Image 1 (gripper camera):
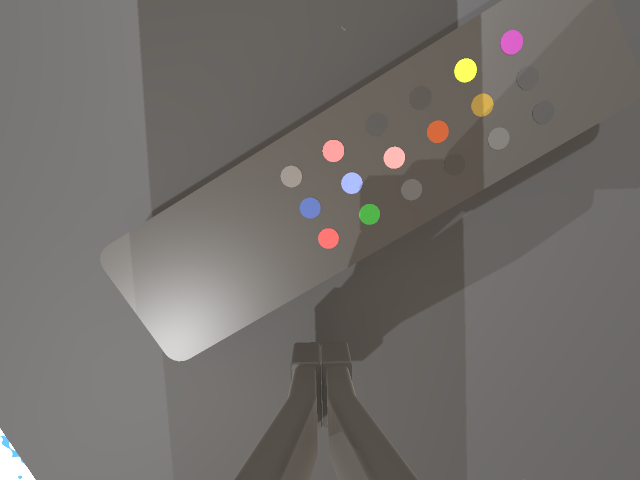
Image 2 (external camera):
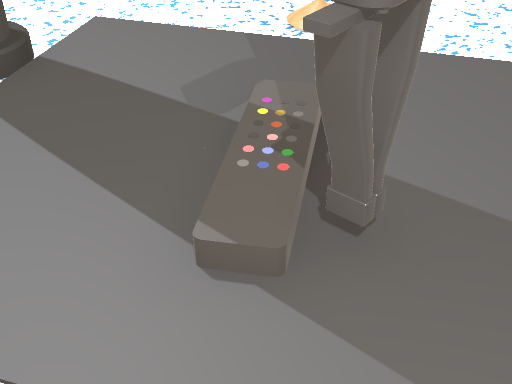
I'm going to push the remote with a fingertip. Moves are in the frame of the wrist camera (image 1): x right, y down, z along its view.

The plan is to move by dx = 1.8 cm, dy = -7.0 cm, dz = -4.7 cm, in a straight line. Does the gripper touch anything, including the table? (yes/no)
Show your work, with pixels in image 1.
Path of the gripper's tip: (321, 372) to (398, 156)
Height above the table: 1.6 cm to 5.1 cm
Nothing is in the way.
Answer: no

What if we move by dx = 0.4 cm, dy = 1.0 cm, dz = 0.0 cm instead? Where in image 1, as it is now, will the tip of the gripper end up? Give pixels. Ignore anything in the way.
(332, 398)

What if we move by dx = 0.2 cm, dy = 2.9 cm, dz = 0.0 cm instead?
(326, 448)

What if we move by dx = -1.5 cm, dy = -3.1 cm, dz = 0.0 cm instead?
(282, 288)
